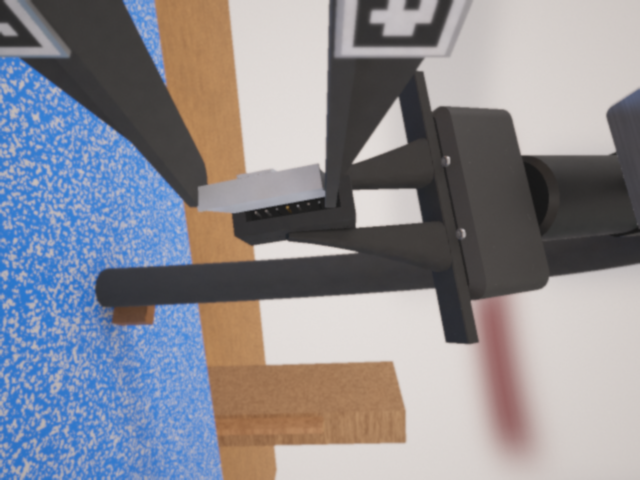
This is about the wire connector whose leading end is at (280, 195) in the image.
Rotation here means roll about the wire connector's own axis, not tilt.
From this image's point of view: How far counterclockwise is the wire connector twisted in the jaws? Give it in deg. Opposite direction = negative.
9.6
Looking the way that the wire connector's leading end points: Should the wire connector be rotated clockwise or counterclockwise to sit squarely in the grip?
Clockwise
